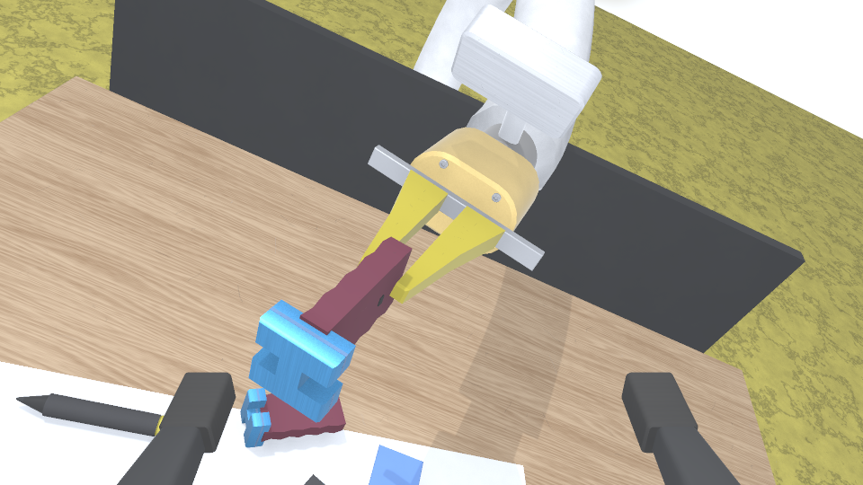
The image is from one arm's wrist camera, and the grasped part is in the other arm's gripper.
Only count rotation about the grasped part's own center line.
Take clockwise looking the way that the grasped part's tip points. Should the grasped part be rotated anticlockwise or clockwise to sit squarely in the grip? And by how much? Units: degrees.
anticlockwise, 6 degrees
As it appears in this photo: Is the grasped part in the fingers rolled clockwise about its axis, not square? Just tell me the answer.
no
